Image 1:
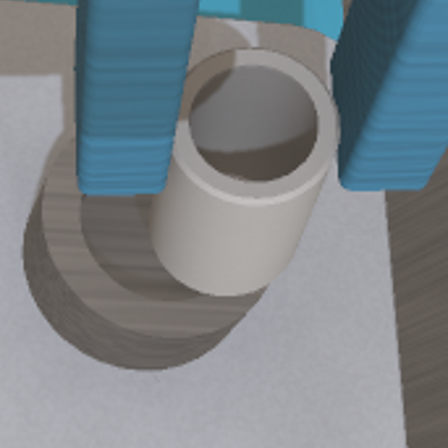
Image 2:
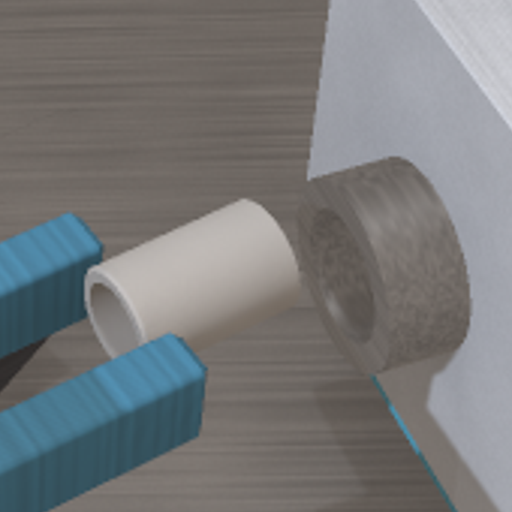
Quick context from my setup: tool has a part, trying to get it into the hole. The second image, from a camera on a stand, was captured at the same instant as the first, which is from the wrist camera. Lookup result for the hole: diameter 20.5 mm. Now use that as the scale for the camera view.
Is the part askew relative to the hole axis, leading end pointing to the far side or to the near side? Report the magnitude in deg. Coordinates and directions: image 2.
far side, 7.3°

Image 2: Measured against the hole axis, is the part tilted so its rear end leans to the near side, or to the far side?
near side

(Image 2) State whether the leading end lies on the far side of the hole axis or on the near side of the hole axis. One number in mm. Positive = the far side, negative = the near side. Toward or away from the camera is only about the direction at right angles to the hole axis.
-2

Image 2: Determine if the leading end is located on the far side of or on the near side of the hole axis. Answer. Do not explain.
near side

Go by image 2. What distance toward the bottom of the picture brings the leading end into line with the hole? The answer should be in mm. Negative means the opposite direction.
6

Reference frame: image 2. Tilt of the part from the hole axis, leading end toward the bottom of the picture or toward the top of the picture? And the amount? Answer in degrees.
up, 8.5°

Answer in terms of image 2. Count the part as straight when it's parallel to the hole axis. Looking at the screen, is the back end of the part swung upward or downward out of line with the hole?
downward

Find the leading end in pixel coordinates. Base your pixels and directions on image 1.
x=224, y=225

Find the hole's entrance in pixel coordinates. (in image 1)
x=163, y=220

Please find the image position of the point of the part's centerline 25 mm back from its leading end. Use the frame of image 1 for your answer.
x=252, y=126

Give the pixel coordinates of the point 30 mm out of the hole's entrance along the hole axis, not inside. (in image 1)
x=241, y=104

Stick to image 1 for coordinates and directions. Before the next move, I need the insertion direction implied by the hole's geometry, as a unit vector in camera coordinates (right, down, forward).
[-0.19, 0.28, 0.94]

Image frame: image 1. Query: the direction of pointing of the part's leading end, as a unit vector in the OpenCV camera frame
[0.01, 0.28, 0.96]

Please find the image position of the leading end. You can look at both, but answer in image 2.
x=264, y=254

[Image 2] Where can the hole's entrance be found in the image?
x=341, y=276

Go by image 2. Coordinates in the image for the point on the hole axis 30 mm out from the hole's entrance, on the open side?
x=150, y=330

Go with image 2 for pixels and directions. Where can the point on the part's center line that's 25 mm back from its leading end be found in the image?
x=118, y=322

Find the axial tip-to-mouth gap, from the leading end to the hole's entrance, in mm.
11 mm

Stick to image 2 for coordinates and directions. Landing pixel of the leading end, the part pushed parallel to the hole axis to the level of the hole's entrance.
x=333, y=234

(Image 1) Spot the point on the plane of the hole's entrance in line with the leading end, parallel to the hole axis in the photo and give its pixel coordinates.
x=196, y=261

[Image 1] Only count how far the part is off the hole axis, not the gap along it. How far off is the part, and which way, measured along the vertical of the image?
5 mm toward the bottom

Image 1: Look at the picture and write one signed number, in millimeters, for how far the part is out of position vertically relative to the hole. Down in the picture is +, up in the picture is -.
+5 mm

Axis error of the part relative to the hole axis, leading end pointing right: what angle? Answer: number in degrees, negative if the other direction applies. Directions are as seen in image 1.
11.2

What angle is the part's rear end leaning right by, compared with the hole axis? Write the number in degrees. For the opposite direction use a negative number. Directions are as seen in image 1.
-11.2

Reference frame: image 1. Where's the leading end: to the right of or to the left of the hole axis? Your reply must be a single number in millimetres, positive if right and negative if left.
4

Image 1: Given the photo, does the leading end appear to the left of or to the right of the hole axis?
right
